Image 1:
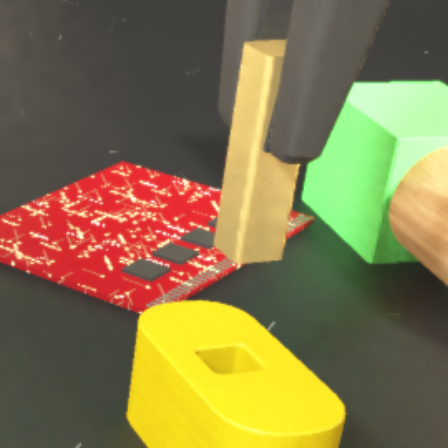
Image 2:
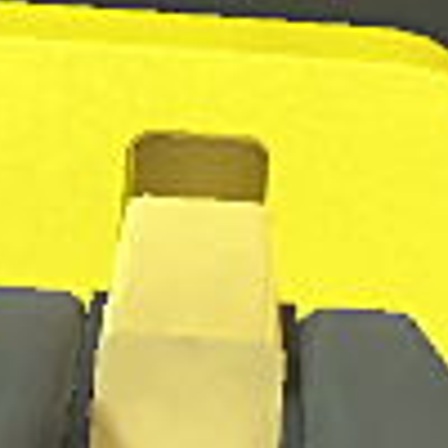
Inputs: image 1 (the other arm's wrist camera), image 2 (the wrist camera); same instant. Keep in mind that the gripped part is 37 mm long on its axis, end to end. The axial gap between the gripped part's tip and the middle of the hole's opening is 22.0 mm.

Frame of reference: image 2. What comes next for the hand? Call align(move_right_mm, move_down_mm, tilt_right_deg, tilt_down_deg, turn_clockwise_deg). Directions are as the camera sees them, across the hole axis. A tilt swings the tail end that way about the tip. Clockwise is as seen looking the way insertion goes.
align(-0.2, 0.0, 0, 0, 0)
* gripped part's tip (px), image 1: (247, 251)
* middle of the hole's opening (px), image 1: (229, 358)
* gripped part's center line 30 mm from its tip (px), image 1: (274, 87)
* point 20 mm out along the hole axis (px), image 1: (246, 261)
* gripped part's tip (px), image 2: (195, 272)
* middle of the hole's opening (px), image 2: (197, 207)
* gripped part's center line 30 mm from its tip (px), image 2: (187, 395)
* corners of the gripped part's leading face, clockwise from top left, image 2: (126, 194), (274, 204), (263, 350), (116, 341)
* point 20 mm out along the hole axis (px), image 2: (192, 266)
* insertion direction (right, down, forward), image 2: [-0.05, -0.03, 1.00]
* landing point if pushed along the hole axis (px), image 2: (200, 207)
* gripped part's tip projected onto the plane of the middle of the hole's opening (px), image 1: (229, 357)
